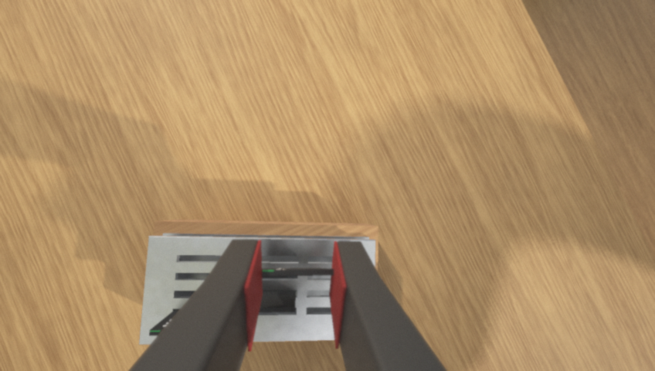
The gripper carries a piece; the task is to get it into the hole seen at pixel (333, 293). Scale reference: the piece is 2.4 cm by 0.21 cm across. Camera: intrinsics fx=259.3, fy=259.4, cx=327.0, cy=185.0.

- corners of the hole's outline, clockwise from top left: (307, 290), (359, 289), (359, 297), (306, 297)
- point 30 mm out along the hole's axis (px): (344, 320)
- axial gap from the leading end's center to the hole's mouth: 8.0 mm
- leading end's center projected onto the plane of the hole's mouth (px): (290, 266)
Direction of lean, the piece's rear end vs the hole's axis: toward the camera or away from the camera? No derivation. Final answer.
toward
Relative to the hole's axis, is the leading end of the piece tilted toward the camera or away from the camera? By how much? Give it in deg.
away, 10°
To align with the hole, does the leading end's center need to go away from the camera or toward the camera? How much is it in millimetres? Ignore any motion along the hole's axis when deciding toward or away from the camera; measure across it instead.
away, 16.6 mm
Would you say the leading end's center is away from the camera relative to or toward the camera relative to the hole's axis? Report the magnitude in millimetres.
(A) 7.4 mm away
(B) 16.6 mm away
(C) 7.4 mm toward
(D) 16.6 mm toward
D
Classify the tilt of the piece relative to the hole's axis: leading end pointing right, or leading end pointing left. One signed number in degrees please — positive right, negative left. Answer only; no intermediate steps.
-10
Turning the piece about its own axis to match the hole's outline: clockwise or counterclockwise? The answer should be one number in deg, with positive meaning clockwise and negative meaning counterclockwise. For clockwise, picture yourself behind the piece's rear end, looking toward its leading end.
0
